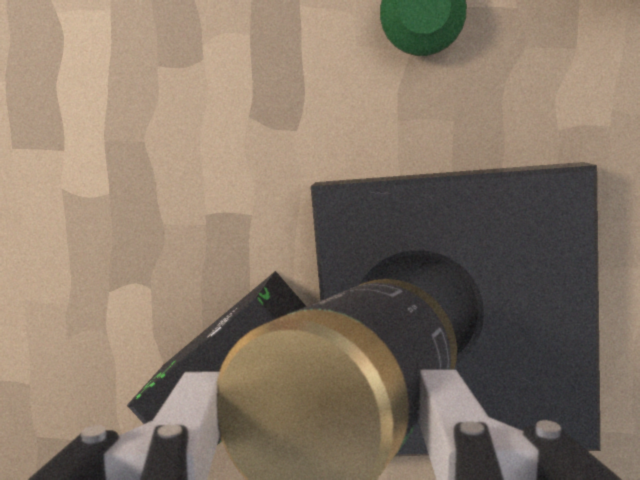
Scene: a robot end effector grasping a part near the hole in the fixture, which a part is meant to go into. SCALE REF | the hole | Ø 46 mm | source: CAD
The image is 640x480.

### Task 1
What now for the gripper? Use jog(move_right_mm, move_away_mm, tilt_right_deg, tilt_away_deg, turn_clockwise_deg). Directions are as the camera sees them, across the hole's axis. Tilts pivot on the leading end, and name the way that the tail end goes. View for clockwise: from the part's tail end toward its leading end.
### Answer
jog(10.2, 1.1, 16, 7, 0)
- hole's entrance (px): [417, 314]
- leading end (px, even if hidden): [390, 344]
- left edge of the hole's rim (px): [357, 318]
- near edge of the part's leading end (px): [388, 284]
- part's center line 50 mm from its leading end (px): [337, 385]
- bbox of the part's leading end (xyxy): [334, 284, 451, 404]
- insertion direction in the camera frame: [0.10, -0.18, 0.98]
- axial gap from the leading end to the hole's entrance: 36.8 mm
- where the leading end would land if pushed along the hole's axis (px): [390, 313]
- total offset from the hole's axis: 10.2 mm
